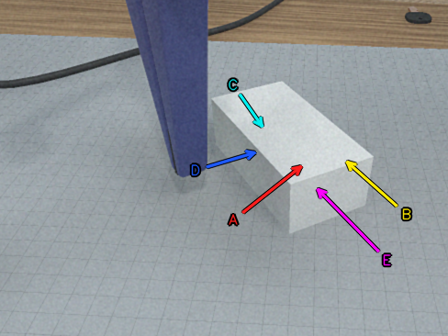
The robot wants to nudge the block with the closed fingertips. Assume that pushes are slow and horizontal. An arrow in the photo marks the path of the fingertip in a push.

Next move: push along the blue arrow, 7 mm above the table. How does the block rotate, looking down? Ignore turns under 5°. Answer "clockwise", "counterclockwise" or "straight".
clockwise
